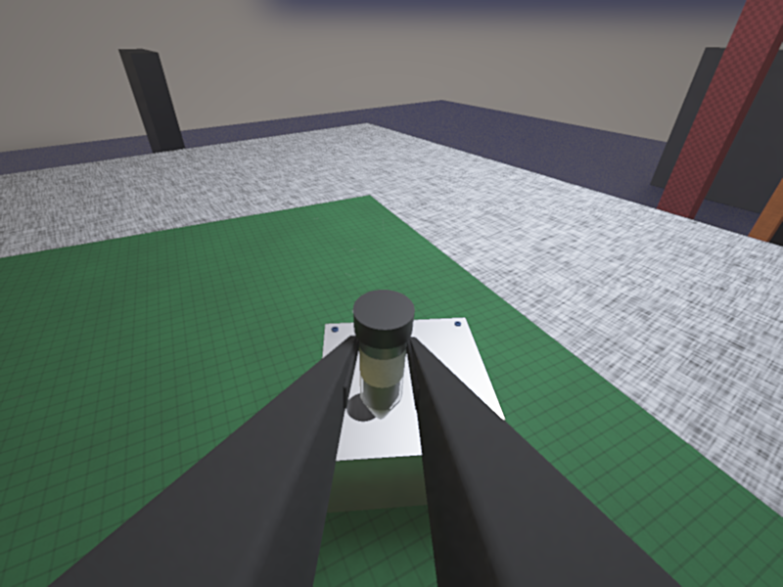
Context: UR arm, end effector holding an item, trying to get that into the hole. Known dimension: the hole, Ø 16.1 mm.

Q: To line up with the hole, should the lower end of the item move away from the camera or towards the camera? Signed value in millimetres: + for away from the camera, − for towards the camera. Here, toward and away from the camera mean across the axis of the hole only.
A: +20
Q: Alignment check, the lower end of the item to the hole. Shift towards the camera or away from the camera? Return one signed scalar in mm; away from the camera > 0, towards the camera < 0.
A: +20
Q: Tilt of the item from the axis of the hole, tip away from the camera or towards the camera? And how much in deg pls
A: away, 3°
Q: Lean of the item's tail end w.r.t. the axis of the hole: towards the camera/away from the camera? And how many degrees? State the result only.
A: towards, 3°
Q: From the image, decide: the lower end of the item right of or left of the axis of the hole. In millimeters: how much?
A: right, 7 mm
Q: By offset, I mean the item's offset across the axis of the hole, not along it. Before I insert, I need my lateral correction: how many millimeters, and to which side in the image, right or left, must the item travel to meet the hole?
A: 7 mm, left
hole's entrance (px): [364, 406]
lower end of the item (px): [380, 415]
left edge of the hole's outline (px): [345, 407]
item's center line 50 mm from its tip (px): [383, 313]
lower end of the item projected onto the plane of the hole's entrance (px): [380, 447]
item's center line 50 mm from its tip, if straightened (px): [380, 308]
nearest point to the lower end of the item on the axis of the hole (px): [362, 374]
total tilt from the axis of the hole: 3°
